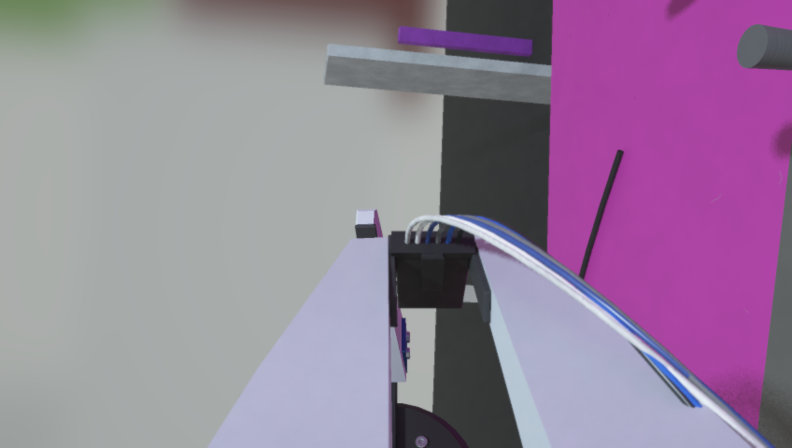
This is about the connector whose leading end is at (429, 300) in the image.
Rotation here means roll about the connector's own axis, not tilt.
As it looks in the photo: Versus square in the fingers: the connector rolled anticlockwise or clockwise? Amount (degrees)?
3° clockwise

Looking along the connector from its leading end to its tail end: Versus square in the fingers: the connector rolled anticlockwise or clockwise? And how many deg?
3° anticlockwise
